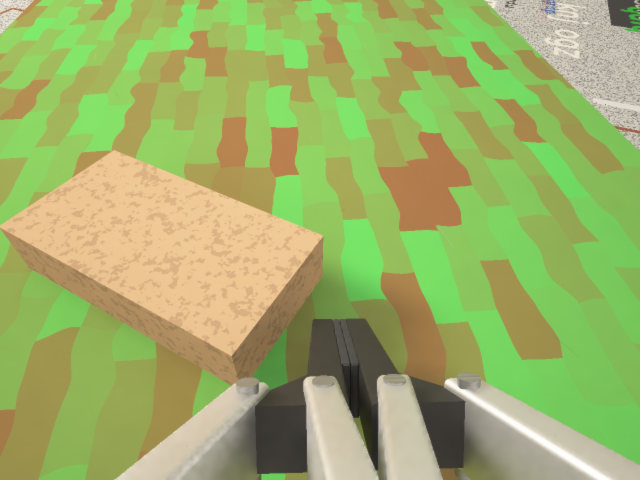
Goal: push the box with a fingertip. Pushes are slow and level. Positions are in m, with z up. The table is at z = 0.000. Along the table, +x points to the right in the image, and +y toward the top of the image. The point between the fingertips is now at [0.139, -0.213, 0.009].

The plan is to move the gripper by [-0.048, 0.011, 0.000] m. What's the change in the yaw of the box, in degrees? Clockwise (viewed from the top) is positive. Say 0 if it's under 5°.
15

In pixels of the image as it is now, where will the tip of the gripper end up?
[196, 309]

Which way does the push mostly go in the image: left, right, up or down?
left

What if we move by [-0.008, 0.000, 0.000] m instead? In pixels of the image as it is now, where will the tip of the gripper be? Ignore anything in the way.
[312, 339]

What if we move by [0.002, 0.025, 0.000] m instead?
[343, 278]

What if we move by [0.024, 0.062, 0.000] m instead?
[390, 208]
